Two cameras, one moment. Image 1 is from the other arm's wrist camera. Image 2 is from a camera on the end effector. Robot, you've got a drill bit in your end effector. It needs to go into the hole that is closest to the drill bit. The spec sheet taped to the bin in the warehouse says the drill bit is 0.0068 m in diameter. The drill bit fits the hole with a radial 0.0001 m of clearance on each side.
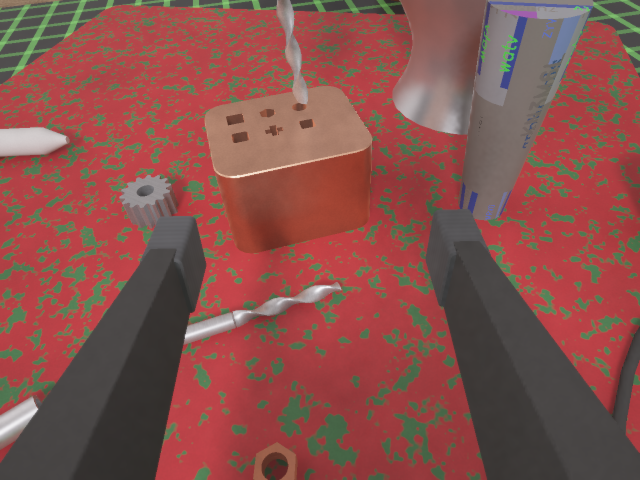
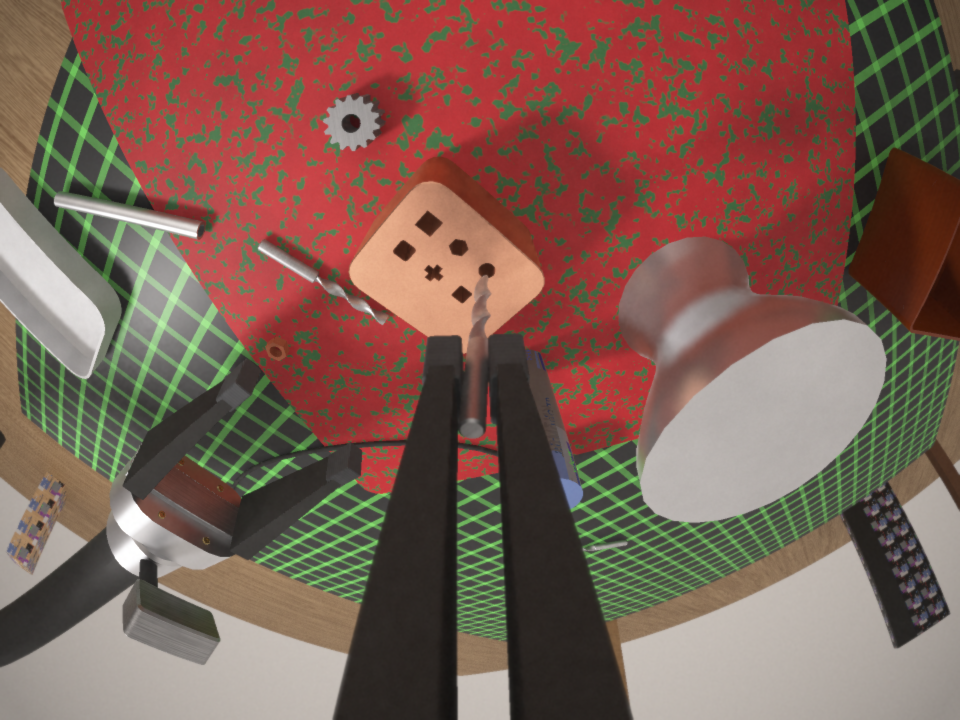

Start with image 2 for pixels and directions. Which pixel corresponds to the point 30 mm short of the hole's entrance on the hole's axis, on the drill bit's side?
(489, 310)

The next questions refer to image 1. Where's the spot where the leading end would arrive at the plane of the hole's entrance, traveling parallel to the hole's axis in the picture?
(302, 109)

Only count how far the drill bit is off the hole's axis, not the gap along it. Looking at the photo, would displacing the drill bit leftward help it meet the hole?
Yes

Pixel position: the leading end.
(302, 101)

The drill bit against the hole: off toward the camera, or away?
toward the camera

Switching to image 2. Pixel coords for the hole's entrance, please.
(486, 270)

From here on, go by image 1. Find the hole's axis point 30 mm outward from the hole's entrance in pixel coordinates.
(293, 43)

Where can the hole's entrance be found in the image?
(299, 106)

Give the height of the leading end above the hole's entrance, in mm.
4.3

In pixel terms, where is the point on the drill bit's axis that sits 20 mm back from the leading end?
(294, 59)

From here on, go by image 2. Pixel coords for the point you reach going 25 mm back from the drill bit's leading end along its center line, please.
(481, 312)

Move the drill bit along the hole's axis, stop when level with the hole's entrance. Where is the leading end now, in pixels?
(483, 277)

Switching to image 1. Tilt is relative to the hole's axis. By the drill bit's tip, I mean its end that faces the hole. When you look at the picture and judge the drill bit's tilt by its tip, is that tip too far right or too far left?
The tip is too far right.

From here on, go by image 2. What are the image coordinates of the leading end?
(483, 282)
